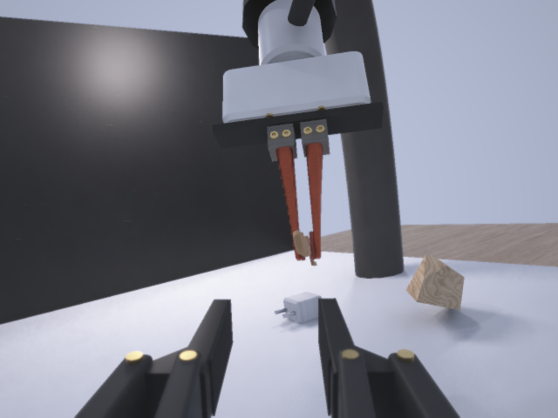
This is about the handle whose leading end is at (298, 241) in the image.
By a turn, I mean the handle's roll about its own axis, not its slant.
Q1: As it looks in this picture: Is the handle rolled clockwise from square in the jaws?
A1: No
